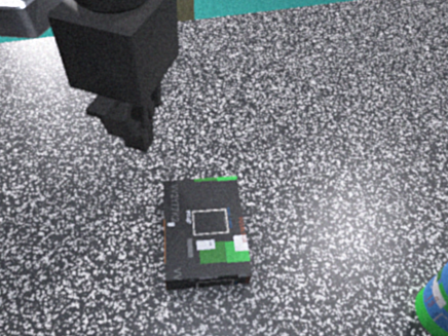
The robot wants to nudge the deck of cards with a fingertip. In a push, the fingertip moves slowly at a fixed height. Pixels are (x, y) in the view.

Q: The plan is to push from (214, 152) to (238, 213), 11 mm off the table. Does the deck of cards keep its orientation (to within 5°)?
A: No.

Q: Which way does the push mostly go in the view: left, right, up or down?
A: down
